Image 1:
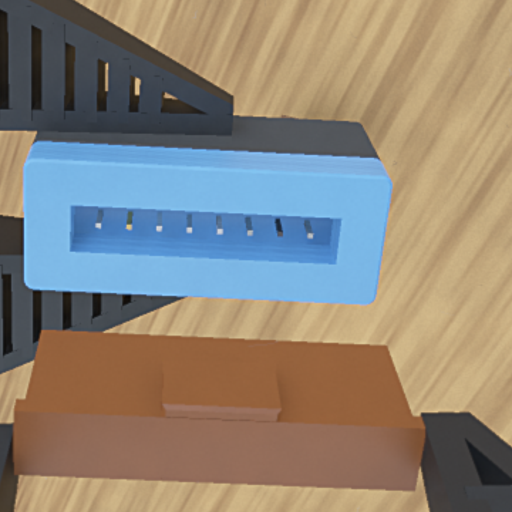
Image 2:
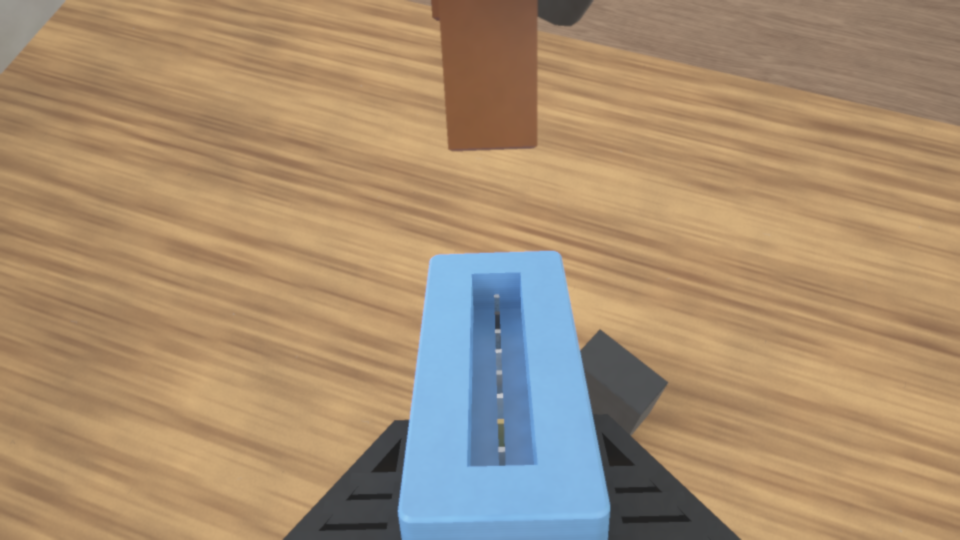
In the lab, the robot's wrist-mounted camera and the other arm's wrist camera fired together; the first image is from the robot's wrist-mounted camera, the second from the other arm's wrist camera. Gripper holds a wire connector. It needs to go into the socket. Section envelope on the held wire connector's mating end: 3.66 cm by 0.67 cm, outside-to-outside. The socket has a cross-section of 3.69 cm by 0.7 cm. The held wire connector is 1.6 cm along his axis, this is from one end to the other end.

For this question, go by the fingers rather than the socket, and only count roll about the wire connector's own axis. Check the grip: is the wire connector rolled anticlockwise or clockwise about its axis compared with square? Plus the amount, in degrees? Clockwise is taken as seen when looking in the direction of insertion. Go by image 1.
Clockwise, 5 deg
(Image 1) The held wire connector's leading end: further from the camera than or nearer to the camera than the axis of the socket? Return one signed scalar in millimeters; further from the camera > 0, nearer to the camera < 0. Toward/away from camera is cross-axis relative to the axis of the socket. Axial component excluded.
0.1
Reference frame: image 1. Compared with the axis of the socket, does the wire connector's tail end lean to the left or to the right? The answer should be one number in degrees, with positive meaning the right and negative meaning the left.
0
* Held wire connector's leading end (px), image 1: (213,363)
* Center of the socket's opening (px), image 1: (205,235)
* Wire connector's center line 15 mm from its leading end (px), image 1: (218,448)
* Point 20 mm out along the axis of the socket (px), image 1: (209,305)
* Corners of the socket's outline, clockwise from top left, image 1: (70,205), (341,218), (336,264), (69,251)
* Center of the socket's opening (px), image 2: (498,351)
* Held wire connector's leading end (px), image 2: (490,82)
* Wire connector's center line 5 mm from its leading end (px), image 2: (488,29)
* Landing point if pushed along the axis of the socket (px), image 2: (499,351)
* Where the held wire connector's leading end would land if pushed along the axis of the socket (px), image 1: (205,235)
